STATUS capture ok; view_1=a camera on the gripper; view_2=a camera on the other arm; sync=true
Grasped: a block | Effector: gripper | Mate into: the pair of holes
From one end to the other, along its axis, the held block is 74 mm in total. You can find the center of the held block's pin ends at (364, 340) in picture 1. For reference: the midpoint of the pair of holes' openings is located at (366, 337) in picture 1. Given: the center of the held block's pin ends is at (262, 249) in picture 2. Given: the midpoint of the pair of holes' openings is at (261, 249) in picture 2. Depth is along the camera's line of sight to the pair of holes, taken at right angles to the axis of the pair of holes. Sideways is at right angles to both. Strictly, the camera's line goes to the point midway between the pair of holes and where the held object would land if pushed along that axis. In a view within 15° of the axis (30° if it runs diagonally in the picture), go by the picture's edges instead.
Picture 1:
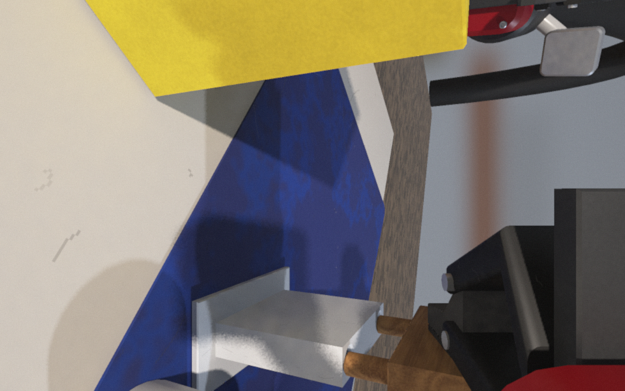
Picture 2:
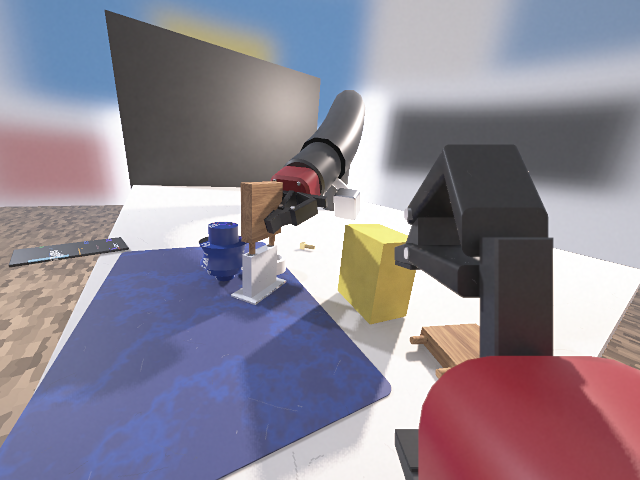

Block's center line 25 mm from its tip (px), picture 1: (439, 354)
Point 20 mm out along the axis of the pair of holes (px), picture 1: (424, 348)
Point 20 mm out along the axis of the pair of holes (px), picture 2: (261, 232)
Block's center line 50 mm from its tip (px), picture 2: (263, 205)
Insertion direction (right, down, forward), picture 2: [-0.08, 0.95, 0.30]
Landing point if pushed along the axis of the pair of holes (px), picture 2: (262, 249)
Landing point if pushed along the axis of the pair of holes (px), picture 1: (364, 340)
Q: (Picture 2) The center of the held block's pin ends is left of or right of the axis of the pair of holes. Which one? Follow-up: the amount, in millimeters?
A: Right, 1.6 mm
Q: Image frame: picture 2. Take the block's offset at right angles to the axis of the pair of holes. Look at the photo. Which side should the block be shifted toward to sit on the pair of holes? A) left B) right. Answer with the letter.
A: A
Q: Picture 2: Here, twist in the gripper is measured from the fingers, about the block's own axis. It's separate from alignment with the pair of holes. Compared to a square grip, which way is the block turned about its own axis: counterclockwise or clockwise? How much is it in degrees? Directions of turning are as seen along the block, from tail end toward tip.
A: 0 deg
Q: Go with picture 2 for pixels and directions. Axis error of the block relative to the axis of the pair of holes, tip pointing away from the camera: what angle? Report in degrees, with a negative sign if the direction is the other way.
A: 0
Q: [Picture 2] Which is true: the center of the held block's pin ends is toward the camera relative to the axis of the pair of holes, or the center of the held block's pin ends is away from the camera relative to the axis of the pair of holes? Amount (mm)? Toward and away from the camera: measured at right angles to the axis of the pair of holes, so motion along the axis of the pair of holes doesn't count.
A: Away, 2.2 mm
